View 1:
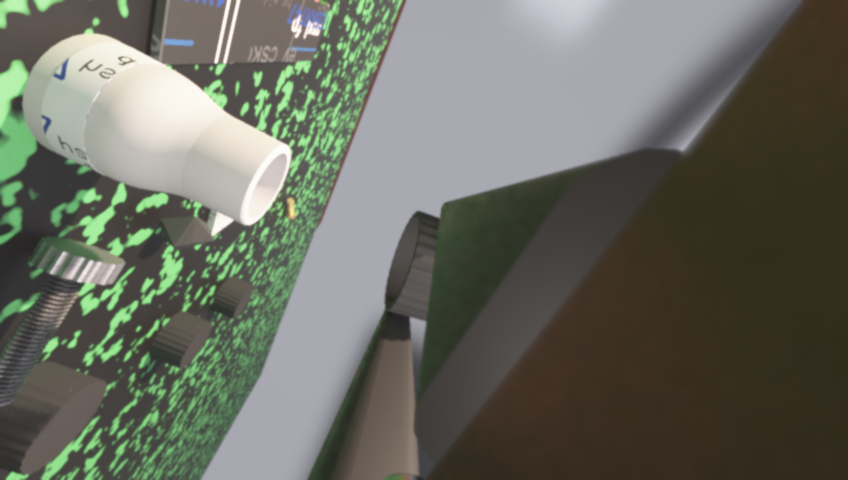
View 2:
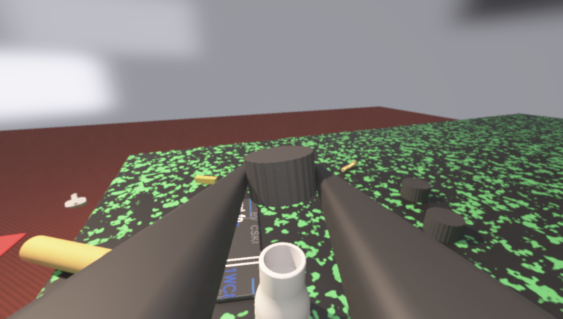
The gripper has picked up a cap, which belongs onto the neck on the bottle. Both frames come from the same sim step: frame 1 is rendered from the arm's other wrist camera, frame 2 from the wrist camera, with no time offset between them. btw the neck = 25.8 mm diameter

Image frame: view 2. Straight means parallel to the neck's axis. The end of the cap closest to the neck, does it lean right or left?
It leans right.

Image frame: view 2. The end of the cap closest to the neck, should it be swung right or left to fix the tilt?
It should be swung left.

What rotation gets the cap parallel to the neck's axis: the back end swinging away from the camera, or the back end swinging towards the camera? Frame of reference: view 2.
towards

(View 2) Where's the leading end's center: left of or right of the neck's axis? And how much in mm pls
0.2 mm right

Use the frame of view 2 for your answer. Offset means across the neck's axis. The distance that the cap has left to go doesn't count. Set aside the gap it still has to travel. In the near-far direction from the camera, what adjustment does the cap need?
Move it farther from the camera.

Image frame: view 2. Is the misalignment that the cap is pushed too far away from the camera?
No
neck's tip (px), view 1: (268, 186)
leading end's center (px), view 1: (401, 259)
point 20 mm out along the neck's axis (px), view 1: (332, 218)
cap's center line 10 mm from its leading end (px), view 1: (432, 269)
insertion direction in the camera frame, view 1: [-0.88, -0.45, -0.17]
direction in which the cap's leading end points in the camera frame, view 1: [-0.92, -0.31, -0.23]
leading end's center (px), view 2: (283, 192)
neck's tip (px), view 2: (282, 258)
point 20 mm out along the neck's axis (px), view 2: (282, 227)
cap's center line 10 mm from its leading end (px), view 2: (280, 171)
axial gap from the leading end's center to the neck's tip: 43.5 mm
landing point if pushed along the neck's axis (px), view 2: (283, 264)
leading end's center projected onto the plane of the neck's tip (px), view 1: (261, 190)
